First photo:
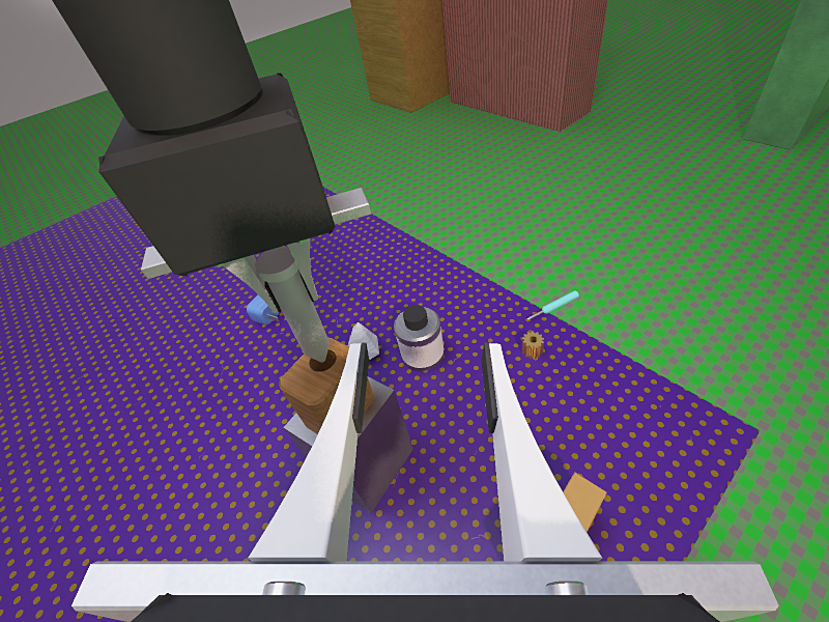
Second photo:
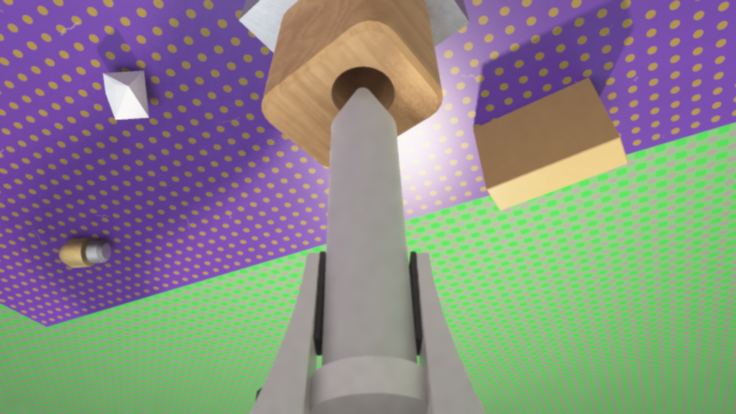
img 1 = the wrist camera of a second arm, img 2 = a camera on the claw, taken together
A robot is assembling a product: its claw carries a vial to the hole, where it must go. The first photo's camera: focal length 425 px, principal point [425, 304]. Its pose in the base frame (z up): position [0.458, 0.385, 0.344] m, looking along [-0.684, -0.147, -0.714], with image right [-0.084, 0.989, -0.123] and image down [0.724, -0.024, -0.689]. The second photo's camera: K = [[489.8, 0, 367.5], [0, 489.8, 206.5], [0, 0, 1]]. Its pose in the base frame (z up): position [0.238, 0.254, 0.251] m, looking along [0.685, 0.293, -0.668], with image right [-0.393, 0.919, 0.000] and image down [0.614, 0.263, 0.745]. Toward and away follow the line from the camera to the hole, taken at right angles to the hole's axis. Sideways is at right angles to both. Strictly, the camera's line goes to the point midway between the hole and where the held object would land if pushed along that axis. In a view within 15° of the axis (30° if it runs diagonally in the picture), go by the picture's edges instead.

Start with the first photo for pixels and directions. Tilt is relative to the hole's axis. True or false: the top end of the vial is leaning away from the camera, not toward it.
False

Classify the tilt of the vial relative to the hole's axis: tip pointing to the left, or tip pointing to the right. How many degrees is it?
left, 1 degree

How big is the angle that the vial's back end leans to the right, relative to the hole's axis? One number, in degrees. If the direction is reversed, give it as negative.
1

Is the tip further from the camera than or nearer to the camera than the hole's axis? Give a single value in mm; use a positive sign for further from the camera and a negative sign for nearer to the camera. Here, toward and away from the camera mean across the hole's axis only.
0
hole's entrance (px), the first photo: [322, 360]
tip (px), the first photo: [322, 359]
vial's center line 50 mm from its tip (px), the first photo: [296, 305]
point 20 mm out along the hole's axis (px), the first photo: [312, 339]
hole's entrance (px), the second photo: [363, 94]
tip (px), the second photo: [362, 93]
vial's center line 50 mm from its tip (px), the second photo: [366, 248]
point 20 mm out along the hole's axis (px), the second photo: [362, 143]
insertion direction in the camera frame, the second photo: [0.00, -0.74, 0.67]
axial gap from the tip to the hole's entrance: 0 mm
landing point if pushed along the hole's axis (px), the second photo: [362, 93]
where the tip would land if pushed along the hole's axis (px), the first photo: [322, 359]
